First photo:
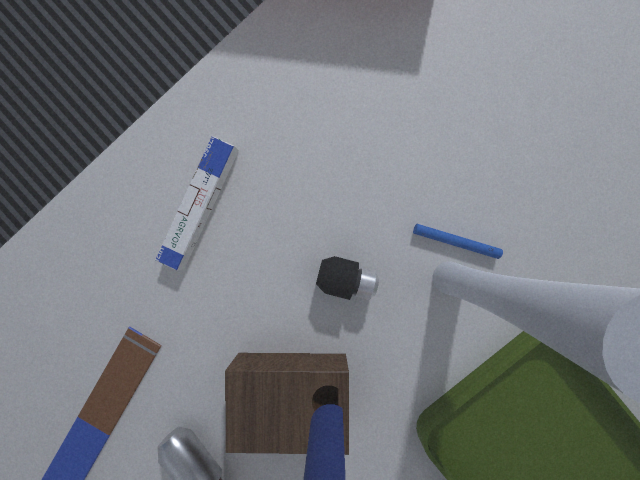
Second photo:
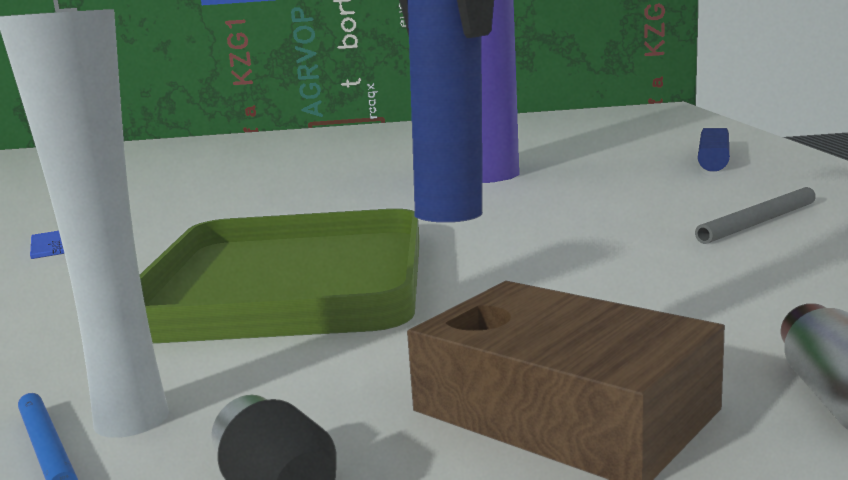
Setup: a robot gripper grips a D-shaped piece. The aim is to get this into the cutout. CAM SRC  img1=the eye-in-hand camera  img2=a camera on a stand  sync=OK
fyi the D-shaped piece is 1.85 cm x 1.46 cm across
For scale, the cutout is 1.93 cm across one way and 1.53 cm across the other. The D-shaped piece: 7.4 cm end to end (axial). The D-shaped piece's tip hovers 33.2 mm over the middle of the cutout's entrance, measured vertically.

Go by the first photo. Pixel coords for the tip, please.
(330,424)

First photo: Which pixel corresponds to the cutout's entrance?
(328,402)

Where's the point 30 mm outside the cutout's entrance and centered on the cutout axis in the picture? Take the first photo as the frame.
(329,439)

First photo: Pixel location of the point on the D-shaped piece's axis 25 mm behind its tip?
(329,471)

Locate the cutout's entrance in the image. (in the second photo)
(477,317)

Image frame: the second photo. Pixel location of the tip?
(448,213)

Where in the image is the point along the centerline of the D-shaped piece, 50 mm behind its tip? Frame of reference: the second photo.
(444,20)

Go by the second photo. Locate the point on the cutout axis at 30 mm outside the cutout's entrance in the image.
(472,216)

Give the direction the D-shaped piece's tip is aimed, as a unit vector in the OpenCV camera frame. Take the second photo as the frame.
[0.03, 0.96, 0.29]

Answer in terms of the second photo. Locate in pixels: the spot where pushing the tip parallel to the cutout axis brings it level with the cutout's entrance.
(455,328)

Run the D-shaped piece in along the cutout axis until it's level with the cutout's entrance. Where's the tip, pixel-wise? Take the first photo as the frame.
(329,385)

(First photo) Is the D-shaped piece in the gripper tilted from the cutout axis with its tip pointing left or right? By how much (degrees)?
right, 2°

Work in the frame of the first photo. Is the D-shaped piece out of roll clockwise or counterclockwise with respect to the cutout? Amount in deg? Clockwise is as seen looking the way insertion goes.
0°

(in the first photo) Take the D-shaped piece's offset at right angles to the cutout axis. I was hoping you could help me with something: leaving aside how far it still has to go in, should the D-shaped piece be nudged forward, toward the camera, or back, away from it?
back
